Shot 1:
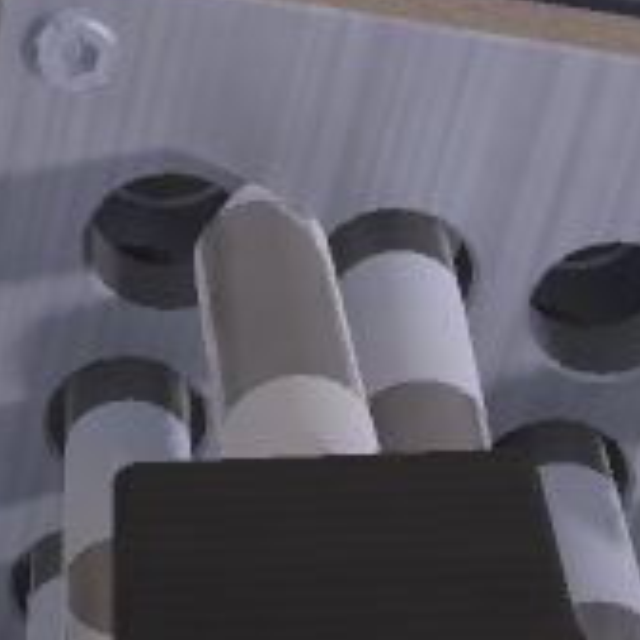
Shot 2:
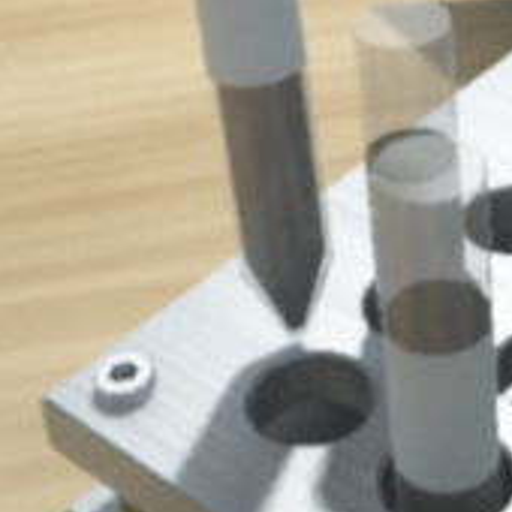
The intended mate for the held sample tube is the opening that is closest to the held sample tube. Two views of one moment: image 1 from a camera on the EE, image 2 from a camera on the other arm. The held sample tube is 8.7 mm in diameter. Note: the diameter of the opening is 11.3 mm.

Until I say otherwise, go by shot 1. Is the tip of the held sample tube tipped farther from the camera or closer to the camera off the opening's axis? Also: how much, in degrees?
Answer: 3.9° farther
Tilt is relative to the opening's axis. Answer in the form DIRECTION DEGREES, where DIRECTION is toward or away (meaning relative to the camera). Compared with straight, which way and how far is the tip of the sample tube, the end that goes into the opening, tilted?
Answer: away 3.9
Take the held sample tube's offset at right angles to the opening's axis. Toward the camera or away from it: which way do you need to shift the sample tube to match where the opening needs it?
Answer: Away
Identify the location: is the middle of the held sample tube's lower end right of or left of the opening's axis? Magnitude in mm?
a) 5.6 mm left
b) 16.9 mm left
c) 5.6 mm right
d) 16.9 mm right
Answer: c
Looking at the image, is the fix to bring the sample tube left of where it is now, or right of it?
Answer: The fix is to bring it left.
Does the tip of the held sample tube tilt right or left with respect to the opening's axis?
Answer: Left
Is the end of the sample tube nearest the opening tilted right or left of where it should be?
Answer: left
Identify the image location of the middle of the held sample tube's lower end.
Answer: (249,198)
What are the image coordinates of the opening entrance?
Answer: (169,246)
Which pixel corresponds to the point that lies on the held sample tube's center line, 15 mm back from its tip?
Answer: (273,318)
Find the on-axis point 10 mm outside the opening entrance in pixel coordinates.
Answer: (173,334)
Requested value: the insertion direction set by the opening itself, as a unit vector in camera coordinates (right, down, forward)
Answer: [-0.01, -0.47, 0.88]
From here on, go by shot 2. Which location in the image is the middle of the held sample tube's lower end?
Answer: (297,331)
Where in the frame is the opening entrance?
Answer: (311,396)
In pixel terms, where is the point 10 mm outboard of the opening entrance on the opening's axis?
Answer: (302,307)
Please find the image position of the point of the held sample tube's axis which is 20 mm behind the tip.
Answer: (269,144)
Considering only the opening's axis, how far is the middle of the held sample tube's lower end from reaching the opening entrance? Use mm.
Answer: 1.4 mm
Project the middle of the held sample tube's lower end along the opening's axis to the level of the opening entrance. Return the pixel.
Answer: (298,343)
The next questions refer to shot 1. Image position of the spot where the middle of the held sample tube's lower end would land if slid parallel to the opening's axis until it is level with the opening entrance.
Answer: (248,187)
